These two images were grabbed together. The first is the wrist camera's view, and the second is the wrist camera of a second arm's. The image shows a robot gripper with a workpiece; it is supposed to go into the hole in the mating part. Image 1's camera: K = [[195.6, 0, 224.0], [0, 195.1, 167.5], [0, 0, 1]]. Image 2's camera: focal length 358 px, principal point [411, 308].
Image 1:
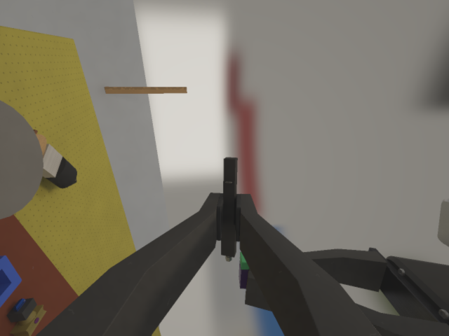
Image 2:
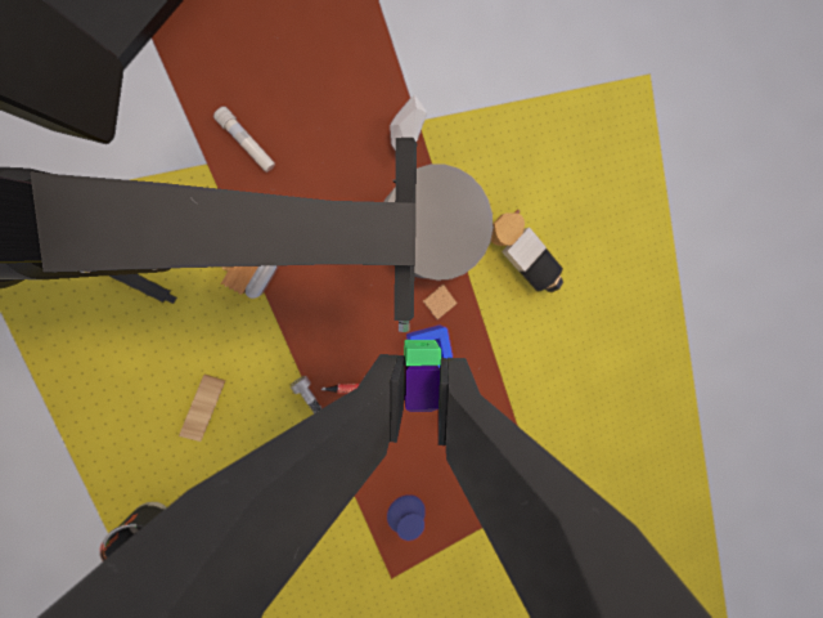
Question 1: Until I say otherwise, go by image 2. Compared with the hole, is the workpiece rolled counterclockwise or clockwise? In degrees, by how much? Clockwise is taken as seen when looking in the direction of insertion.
Hard to tell from this view: probably between 40° clockwise and 4° clockwise. A closer look or another angle would help.
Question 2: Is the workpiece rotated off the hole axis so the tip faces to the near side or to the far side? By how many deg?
1° to the near side
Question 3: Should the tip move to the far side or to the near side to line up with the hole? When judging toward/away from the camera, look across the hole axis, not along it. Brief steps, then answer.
Image 2: tip at [404, 330], hole at [421, 344]
Image 1: tip at [228, 259], hole at [249, 256]
Let g be the gap along the axis, d the offset away from image 2's camera, and s the offset to the right in image 2
s ≈ -6.9 mm
In image 2 it looks 5.1 mm out along the axis: 0.97 g + 0.26 d + 0.01 s = 5.1
In image 1 it looks -14.3 mm across the axis (right is positive): -1.0 d - 0.07 s = -14.3
Solving: g = 1.4 mm, d = 14.8 mm
=> Near side
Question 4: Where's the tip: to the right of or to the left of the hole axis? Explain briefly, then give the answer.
Tip at [404, 330], hole at [421, 344]
Gap along the axis ≈ 1.4 mm
Pushed straight in, it lands at [404, 334]
Its miss has a component of 18.0 px left
Scale that way ≈ 2.61 px/mm
Offset = 18.0 / 2.61 = 6.9 mm
=> Left
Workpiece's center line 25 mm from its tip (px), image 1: [229, 227]
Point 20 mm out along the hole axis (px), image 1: [251, 232]
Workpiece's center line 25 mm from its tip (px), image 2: [404, 268]
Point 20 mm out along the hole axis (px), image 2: [423, 289]
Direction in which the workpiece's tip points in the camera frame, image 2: [-0.02, 0.99, 0.14]
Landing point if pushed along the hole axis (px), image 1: [228, 261]
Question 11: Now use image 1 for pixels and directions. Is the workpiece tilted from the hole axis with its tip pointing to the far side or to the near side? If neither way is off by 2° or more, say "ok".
ok
